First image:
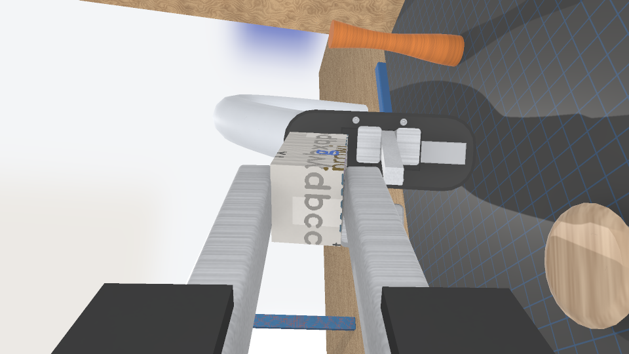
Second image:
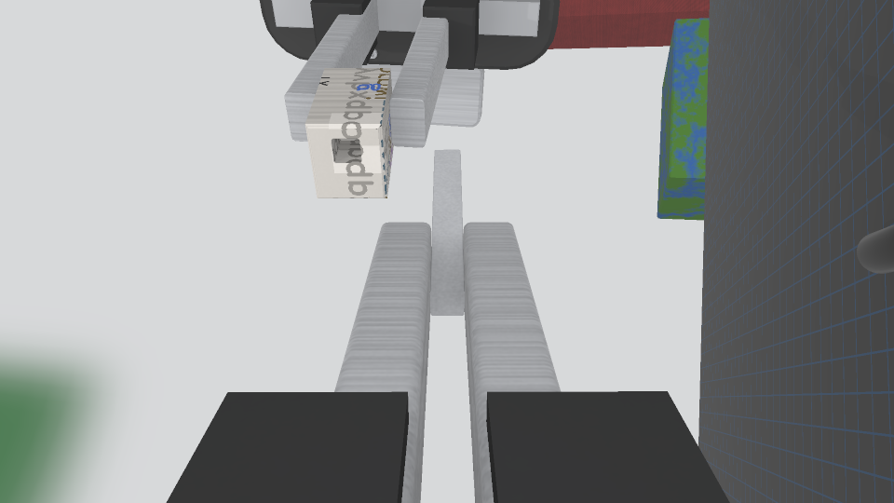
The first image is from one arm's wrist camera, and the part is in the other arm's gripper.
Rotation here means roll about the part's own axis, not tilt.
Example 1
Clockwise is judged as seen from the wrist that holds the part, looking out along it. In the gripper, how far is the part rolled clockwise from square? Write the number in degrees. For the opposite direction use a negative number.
0
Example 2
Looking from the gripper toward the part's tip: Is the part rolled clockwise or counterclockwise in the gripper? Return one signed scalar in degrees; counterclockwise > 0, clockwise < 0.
0
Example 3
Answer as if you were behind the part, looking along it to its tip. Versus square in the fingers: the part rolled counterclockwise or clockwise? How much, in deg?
0 deg
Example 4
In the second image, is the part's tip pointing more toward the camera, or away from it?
Away
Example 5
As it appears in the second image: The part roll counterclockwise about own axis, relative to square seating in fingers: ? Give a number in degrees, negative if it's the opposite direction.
0
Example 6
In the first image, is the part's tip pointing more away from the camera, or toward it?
Toward
